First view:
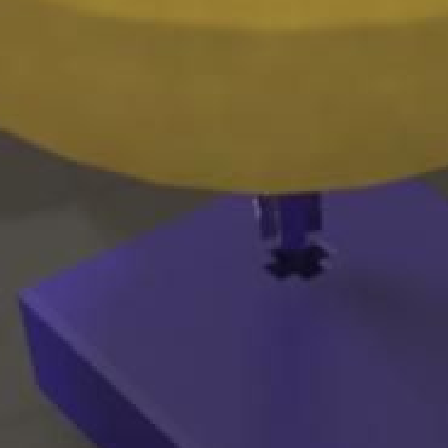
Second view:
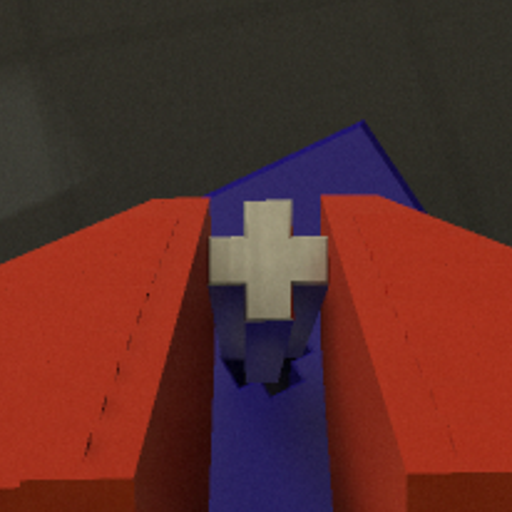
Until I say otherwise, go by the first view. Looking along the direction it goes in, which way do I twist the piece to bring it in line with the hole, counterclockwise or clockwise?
Twist it 28.1° counterclockwise.
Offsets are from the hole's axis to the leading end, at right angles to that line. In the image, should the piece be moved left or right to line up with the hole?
Right
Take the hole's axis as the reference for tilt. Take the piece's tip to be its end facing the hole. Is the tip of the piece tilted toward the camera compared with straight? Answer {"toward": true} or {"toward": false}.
{"toward": false}
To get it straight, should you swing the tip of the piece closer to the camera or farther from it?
closer
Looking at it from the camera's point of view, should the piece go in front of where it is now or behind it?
behind
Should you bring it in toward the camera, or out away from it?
Out away from it
